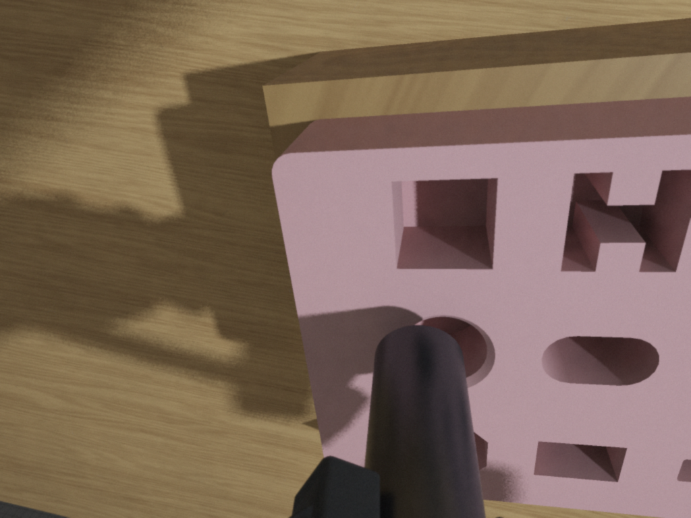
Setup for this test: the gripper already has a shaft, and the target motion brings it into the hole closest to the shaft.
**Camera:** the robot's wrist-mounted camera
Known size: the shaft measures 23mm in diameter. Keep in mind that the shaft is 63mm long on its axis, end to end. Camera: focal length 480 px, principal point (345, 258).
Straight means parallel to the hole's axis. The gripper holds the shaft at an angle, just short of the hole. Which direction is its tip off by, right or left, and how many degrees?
Left, 4 degrees

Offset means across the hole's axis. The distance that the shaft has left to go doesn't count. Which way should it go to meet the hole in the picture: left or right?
Right

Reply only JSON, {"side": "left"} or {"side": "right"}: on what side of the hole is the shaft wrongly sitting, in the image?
{"side": "left"}

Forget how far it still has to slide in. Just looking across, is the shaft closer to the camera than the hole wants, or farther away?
closer

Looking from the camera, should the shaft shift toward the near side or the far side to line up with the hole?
Far side
